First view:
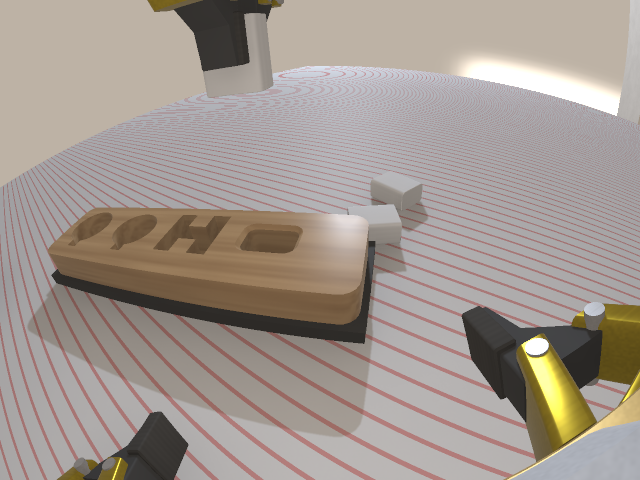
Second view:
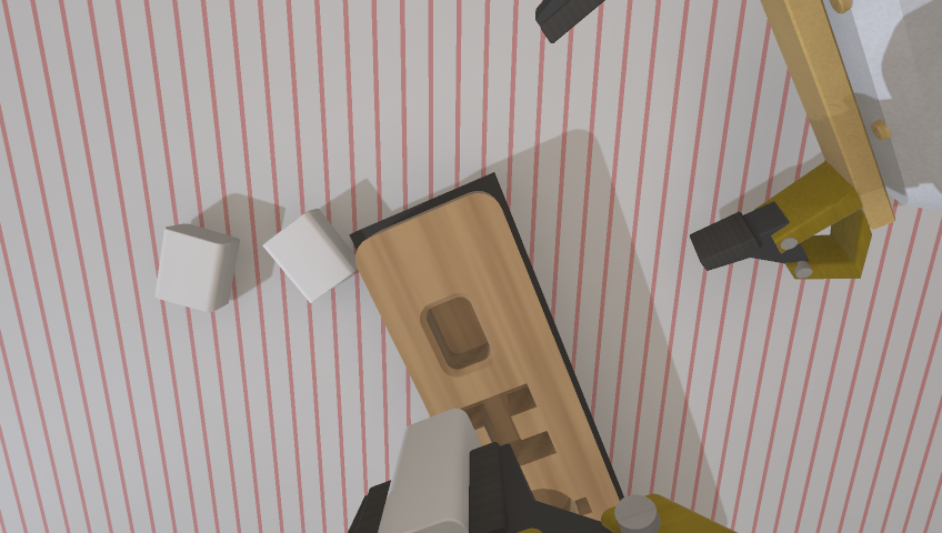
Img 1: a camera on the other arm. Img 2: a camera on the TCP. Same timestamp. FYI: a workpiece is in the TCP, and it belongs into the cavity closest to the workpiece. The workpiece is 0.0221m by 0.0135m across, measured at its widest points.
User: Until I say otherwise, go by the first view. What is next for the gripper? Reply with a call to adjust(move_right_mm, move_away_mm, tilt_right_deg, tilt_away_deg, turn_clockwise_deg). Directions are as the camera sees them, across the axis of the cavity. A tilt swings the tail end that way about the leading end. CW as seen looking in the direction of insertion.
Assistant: adjust(1.0, 0.3, 0, 0, 0)
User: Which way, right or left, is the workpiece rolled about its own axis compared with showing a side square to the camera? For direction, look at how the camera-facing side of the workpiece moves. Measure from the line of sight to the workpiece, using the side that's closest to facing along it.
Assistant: Left
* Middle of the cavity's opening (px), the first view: [268, 237]
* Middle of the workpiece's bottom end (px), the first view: [240, 91]
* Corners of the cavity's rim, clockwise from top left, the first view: [249, 225], [300, 228], [290, 251], [236, 246]
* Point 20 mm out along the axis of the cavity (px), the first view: [261, 198]
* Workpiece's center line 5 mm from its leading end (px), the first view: [238, 77]
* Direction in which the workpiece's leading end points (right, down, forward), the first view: [0.07, 0.80, 0.59]
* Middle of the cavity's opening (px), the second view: [458, 336]
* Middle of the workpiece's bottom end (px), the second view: [453, 461]
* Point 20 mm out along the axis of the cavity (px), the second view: [456, 361]
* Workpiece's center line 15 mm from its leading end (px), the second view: [449, 522]
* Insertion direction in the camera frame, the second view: [0.00, -0.22, 0.98]
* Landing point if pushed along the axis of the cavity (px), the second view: [461, 337]
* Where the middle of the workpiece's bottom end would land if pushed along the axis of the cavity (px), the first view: [266, 238]
